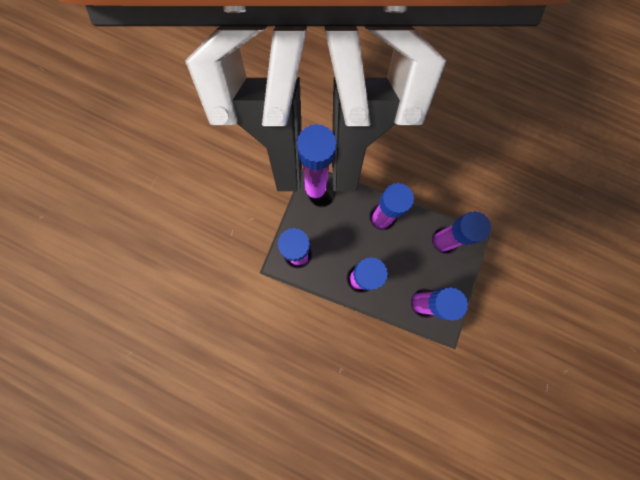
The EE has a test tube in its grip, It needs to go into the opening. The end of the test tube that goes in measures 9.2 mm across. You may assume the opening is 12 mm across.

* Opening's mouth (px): (322, 193)
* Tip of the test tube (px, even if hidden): (315, 188)
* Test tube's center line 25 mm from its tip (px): (316, 171)
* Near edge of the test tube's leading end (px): (315, 197)
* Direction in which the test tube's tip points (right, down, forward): [-0.02, 0.10, 0.99]
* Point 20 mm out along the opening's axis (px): (322, 178)
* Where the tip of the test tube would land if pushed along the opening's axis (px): (315, 192)
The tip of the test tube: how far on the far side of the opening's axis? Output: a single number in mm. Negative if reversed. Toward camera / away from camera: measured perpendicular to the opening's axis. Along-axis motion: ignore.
0.7
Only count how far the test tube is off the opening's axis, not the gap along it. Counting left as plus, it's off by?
2.9 mm
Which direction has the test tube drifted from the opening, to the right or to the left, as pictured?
It has drifted to the left.
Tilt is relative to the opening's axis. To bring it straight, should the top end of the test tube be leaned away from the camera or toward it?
Lean it 4 degrees away from the camera.
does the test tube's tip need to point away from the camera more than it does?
no
